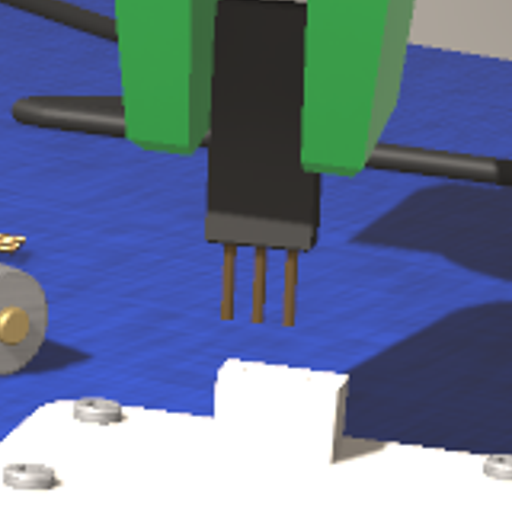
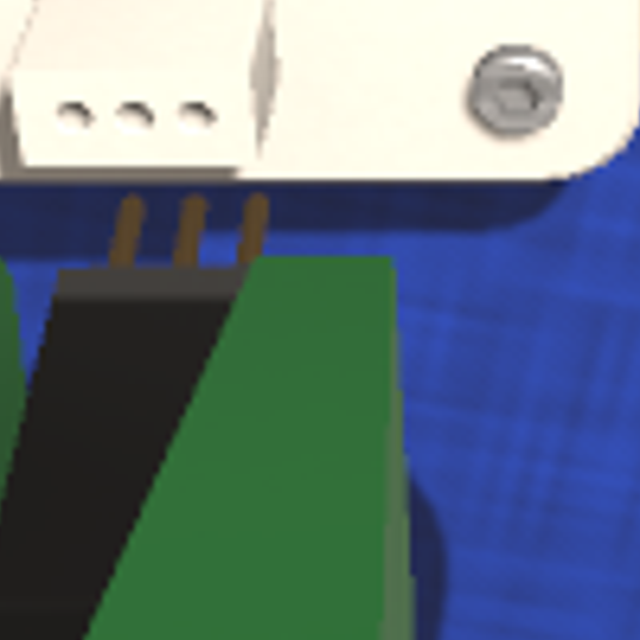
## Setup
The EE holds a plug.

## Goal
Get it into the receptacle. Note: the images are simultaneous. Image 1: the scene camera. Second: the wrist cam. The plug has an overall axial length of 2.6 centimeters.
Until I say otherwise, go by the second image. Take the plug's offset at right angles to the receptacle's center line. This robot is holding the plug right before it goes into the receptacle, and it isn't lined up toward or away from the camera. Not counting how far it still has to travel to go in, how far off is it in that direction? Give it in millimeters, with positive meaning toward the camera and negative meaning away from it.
-0.9 mm
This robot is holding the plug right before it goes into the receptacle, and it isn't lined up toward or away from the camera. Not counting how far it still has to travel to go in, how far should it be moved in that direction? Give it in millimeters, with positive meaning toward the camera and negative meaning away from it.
+0.9 mm
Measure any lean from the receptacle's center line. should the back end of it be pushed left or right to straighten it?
left
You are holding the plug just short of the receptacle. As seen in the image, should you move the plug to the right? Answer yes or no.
No
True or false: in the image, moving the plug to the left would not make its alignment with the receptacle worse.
True
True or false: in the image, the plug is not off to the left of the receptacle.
True
